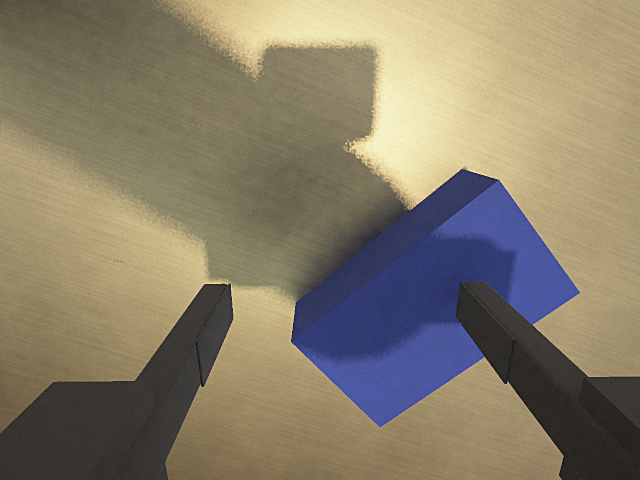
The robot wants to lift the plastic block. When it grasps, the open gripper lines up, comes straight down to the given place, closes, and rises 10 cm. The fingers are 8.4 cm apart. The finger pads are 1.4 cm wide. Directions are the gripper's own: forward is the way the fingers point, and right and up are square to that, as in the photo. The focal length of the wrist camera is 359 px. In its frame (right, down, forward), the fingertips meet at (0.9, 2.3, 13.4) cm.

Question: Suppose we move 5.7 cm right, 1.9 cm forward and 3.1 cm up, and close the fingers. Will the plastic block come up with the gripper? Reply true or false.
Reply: false

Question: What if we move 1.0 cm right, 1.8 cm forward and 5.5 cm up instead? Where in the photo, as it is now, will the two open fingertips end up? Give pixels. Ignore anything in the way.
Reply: (259, 146) and (483, 145)

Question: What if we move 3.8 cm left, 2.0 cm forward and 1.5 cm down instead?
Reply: (157, 312) and (349, 310)
